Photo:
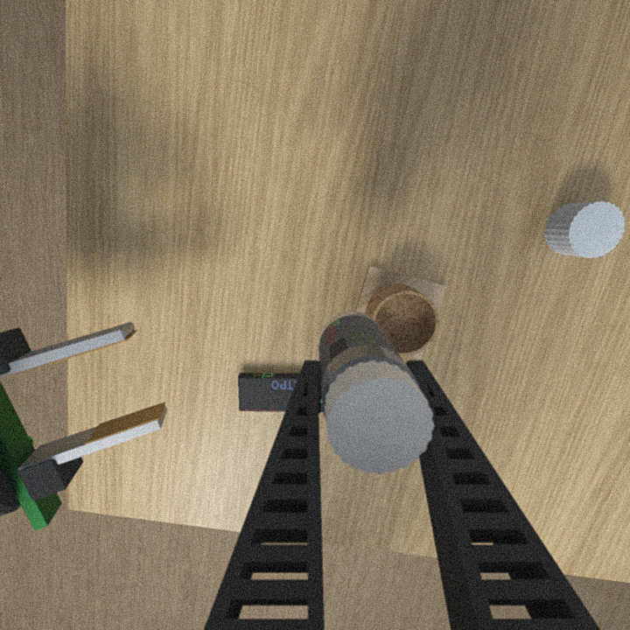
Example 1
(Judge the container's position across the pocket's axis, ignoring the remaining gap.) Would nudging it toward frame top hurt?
Yes
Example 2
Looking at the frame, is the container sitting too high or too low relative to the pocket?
Too high
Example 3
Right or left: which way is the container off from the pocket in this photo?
It's off to the left.
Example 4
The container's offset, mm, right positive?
-36.1 mm
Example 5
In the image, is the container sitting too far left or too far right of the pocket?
Left
